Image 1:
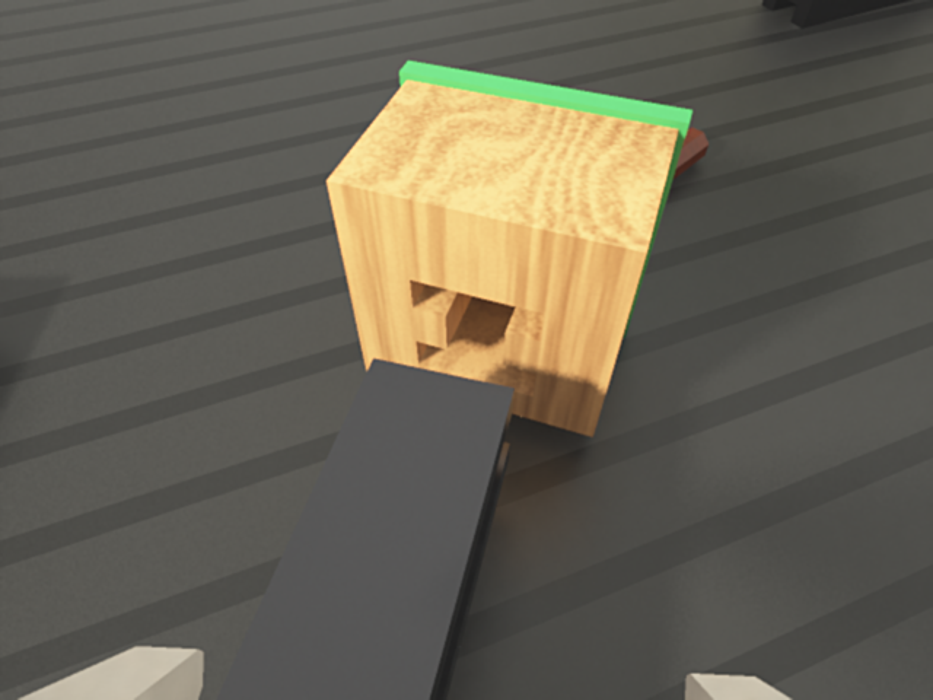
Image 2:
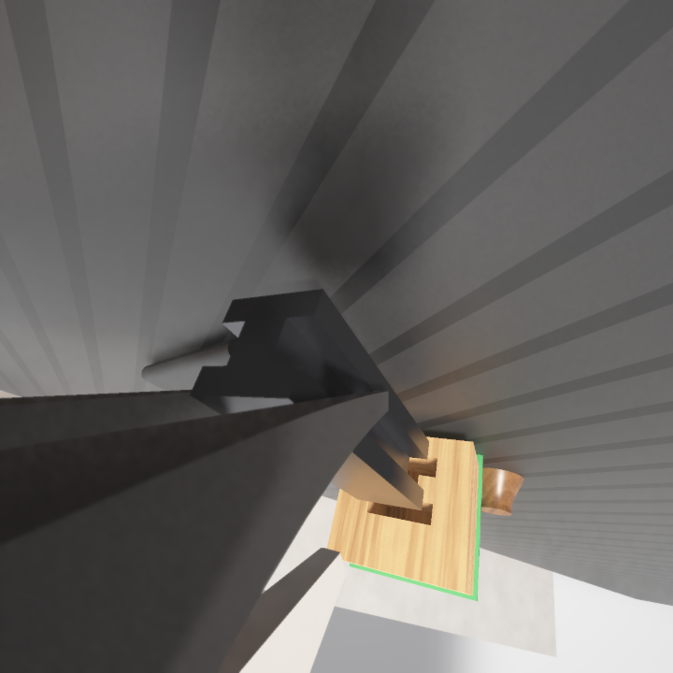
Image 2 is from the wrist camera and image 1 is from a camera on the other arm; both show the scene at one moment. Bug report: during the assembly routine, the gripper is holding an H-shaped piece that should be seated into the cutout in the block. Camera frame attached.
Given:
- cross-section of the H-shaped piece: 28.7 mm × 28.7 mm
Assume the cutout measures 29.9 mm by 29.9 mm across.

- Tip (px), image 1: (445, 412)
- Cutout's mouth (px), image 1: (474, 341)
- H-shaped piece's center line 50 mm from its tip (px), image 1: (359, 659)
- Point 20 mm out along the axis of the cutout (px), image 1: (443, 410)
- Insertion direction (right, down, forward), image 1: [0.34, -0.73, 0.59]
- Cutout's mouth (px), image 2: (402, 485)
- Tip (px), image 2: (393, 470)
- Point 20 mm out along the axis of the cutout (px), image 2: (392, 473)
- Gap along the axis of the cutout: 1.94 cm
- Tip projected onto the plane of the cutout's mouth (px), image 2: (403, 481)
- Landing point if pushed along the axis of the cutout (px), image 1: (474, 345)
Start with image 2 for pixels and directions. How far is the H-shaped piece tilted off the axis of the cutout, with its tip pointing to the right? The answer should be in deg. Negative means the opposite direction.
4
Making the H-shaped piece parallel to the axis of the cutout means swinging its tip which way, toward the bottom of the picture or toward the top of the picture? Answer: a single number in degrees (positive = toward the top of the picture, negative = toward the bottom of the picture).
1
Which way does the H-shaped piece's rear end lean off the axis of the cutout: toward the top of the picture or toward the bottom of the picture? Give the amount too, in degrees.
Up, 1°
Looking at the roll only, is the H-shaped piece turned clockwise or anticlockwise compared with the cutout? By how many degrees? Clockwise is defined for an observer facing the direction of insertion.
0°
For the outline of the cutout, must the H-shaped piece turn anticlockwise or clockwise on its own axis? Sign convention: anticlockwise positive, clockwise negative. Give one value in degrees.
0
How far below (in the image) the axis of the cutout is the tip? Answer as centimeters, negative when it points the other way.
-0.16
